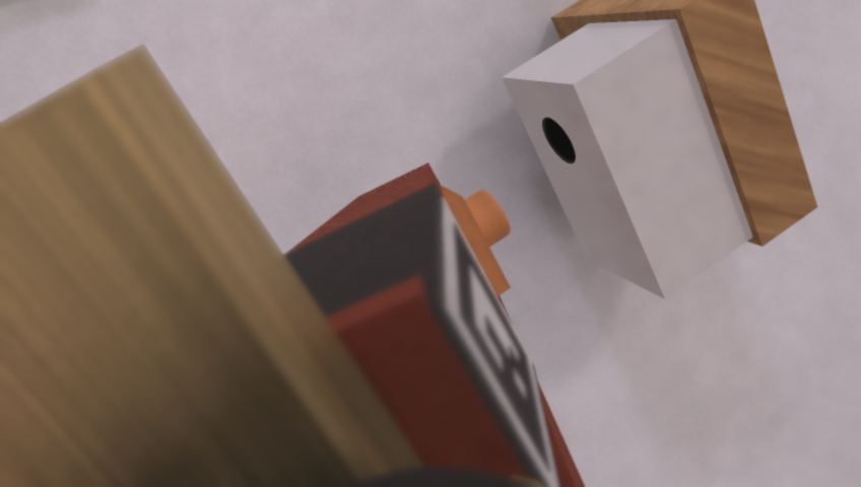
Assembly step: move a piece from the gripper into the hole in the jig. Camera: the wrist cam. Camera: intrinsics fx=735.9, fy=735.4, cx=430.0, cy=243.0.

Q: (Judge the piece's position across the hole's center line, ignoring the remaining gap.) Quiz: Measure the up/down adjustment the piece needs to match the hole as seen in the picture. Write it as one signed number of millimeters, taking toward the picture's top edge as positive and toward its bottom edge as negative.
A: +3.9 mm

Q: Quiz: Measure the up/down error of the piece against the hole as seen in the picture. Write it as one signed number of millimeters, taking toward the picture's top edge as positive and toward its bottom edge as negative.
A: -3.9 mm

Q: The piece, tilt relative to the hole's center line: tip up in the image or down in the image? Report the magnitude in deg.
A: 0.0°

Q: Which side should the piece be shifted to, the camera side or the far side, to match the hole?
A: The far side, 9.1 mm.
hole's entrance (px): [558, 140]
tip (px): [495, 211]
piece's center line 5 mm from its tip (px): [468, 229]
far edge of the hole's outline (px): [551, 145]
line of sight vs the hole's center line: 68.6°
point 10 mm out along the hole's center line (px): [509, 172]
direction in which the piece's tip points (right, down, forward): [0.83, -0.54, 0.15]
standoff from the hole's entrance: 17.9 mm
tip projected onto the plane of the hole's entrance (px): [590, 149]
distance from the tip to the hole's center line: 9.9 mm
